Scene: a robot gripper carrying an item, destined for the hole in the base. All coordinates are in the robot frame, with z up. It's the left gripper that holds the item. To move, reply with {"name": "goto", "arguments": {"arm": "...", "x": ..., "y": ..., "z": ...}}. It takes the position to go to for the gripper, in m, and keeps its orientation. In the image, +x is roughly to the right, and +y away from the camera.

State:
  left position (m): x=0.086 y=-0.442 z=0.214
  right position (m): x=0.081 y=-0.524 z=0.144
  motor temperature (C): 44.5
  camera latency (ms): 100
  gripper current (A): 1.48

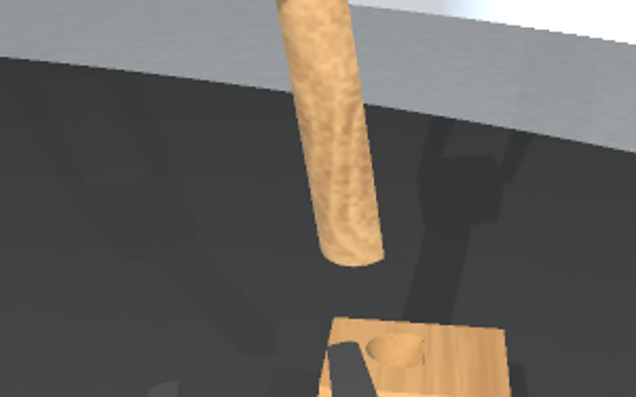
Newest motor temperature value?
44.5 C

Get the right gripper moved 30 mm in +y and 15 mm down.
{"name": "goto", "arguments": {"arm": "right", "x": 0.081, "y": -0.494, "z": 0.129}}

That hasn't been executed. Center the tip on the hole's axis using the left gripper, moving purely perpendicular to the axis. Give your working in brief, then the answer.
Now at x=0.086 y=-0.442 z=0.214
Move by x=0.012 y=-0.001 z=0.000
x: 0.086 + 0.012 = 0.098
y: -0.442 - 0.001 = -0.443
z: 0.214 + 0.000 = 0.214
Final answer: {"name": "goto", "arguments": {"arm": "left", "x": 0.098, "y": -0.443, "z": 0.214}}
